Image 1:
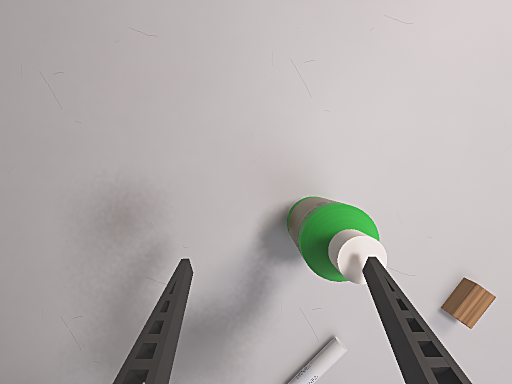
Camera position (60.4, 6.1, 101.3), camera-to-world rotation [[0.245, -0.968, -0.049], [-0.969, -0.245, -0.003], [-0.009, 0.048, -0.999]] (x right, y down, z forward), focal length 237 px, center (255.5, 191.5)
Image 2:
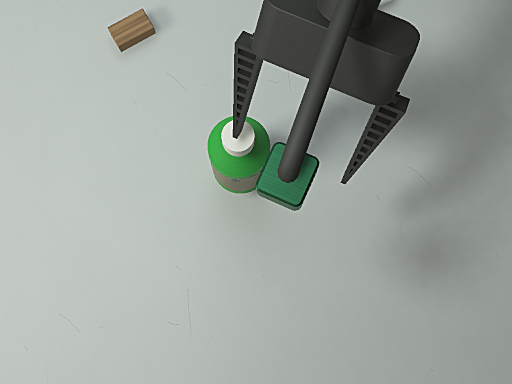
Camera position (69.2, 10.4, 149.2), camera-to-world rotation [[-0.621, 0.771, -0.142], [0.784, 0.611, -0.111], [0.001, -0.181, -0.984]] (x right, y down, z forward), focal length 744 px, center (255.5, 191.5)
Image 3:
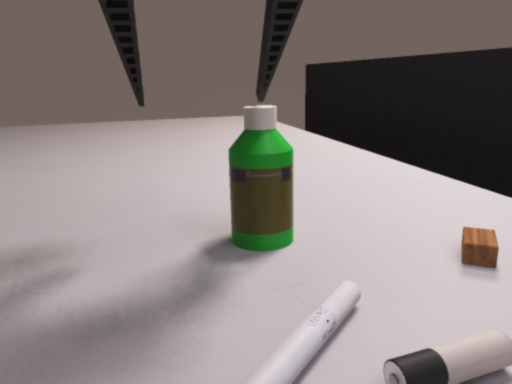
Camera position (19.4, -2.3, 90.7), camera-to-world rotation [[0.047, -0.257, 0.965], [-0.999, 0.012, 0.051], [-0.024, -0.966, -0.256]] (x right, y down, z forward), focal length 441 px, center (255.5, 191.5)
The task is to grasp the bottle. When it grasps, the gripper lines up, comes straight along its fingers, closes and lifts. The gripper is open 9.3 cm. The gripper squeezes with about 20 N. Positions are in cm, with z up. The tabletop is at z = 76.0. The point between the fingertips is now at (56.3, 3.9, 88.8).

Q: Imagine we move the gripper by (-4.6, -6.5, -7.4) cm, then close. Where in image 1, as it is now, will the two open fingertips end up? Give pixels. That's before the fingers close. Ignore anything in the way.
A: (276, 305) and (385, 303)

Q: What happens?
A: The fingers miss it, and close on air.

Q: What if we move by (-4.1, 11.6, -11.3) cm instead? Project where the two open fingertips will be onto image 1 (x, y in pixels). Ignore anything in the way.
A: (103, 236) and (194, 235)

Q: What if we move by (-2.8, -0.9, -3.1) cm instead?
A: (207, 291) and (346, 290)

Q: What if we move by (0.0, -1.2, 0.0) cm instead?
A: (212, 271) and (386, 269)

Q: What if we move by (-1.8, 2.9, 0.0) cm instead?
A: (130, 284) and (303, 282)
